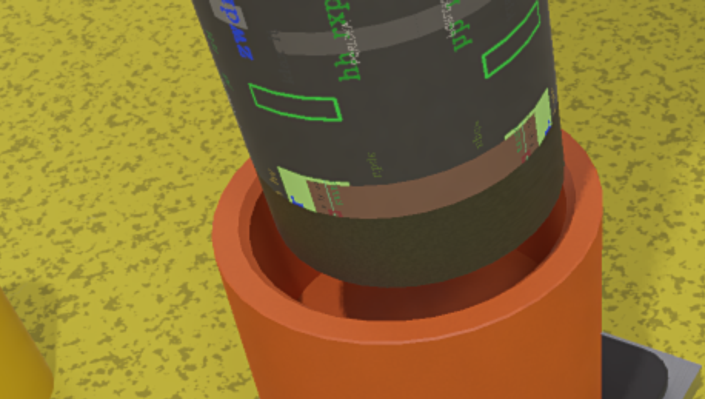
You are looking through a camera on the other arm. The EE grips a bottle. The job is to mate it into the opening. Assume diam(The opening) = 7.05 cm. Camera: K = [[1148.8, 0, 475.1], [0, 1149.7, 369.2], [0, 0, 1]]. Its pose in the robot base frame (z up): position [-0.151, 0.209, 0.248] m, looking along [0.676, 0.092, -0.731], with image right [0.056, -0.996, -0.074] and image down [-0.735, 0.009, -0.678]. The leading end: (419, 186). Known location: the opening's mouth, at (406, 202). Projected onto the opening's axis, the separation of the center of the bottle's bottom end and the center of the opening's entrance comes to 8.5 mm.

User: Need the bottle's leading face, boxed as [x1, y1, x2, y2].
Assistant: [285, 100, 555, 286]

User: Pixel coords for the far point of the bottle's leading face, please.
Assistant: (406, 103)

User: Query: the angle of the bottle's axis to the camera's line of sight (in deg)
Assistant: 50

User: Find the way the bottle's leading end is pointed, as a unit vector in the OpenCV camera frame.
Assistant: [0.14, 0.63, 0.76]

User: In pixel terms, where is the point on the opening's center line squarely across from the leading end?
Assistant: (401, 171)

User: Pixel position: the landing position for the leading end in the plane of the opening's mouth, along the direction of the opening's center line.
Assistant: (423, 217)

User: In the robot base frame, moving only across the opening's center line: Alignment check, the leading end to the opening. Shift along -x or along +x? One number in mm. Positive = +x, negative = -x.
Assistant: 5.4

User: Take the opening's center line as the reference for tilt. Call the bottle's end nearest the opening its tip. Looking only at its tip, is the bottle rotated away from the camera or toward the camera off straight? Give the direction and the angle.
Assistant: Away from the camera, 3°

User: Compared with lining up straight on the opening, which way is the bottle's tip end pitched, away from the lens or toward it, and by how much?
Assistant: Away from the lens, 3°

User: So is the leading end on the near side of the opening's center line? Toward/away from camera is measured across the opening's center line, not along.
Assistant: yes

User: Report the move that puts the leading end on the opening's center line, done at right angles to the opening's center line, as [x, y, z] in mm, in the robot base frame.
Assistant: [5.4, 4.3, 0.0]

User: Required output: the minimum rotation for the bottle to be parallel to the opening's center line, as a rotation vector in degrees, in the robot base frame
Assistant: [4, 4, 0]

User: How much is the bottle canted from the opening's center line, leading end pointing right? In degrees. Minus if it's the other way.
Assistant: 4

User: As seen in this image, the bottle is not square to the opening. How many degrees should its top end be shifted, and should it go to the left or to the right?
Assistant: 4 degrees, to the right
